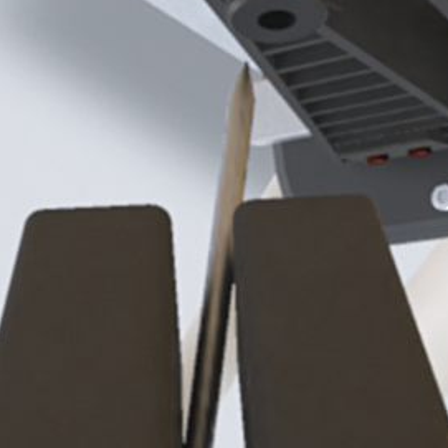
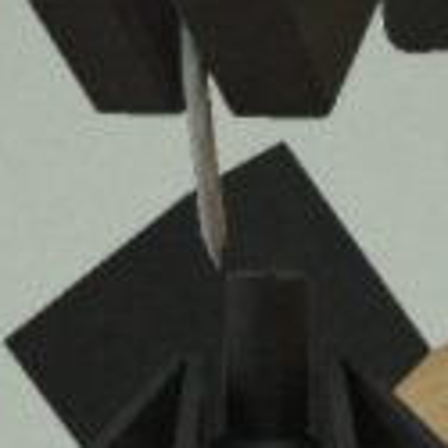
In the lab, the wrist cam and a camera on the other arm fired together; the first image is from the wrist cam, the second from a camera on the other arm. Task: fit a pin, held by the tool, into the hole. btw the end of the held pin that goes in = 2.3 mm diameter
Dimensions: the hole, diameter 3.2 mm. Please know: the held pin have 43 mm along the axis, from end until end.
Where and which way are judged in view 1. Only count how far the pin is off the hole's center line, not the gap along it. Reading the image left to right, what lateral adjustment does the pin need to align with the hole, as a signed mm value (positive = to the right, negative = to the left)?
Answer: +2.6 mm

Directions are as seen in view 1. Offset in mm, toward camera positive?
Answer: -5.4 mm

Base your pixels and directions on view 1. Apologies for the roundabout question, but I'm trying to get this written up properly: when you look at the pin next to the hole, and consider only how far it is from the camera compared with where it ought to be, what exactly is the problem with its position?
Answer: It's too far from the camera

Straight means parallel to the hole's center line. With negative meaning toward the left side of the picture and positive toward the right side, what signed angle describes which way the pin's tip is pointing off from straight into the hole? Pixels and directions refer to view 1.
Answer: +8°

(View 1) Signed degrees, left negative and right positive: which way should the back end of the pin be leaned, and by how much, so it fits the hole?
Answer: +8°

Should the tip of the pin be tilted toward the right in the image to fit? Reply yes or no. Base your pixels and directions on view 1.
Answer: no
